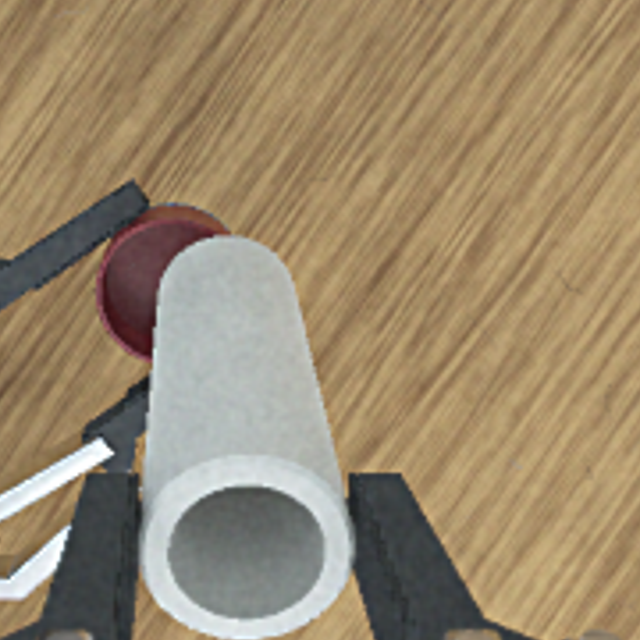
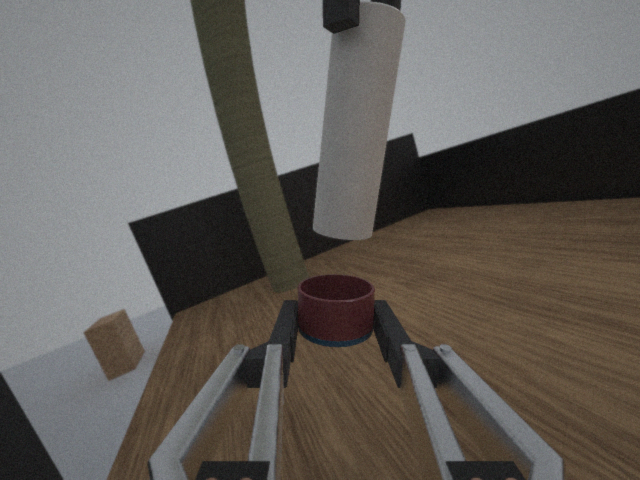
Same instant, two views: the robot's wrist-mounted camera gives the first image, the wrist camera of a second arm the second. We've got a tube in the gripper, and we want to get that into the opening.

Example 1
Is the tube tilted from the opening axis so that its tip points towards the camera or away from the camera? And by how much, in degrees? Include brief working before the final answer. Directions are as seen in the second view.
If it were straight, the tube would be seen about 80° from end-on
It's seen about 76° from end-on
Its rear end leans 80 - 76 = 4° towards the camera, so its tip points away from the camera
Answer: away, 4°

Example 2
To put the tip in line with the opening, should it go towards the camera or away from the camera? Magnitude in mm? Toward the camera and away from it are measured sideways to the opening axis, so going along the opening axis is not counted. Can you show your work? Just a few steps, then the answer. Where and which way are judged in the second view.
The second view: tip at [342, 231], opening at [335, 286]
The first view: tip at [226, 300], opening at [171, 293]
Let g be the gap along the axis, d the offset away from the second view's camera, and s the offset to the right in the second view
s ≈ 3.2 mm
In the second view it looks 32.3 mm out along the axis: 0.94 g + 0.35 d = 32.3
In the first view it looks 14.1 mm across the axis (right is positive): 0.82 d + 0.58 s = 14.1
Solving: g = 28.8 mm, d = 14.9 mm
Answer: towards, 14.9 mm

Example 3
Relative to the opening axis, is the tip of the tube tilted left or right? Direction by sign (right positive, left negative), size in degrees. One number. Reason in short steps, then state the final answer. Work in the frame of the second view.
Tip at [342, 231]
50 mm back along its center line: [353, 142]
If it were straight, that would be at [343, 142]
The difference has a component of 9.6 px right
At about 1.82 px/mm, that's 9.6 / 1.82 = 5.3 mm
Its rear end leans asin(5.3 / 50) = 6° that way, so its tip points left
Answer: -6

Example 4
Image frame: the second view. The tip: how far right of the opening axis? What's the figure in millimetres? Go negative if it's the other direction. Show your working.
Tip at [342, 231], opening at [335, 286]
Gap along the axis ≈ 28.9 mm
Pushed straight in, it lands at [341, 277]
Its miss has a component of 5.4 px right
Scale that way ≈ 1.7 px/mm
Offset = 5.4 / 1.7 = 3.2 mm
Answer: 3.2
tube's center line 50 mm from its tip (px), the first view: [233, 389]
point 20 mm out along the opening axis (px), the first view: [170, 312]
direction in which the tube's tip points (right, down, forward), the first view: [-0.01, -0.33, 0.94]
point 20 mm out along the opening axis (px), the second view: [336, 251]
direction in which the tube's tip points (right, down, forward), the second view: [-0.10, 0.95, 0.29]
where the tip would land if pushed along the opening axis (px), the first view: [222, 275]

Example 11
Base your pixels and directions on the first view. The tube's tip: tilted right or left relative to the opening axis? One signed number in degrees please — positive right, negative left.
0

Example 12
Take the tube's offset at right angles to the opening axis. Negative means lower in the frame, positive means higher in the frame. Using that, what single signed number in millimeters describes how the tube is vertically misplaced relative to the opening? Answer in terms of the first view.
+5.3 mm

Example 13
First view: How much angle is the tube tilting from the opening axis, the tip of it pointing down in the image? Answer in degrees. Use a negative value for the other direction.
-7
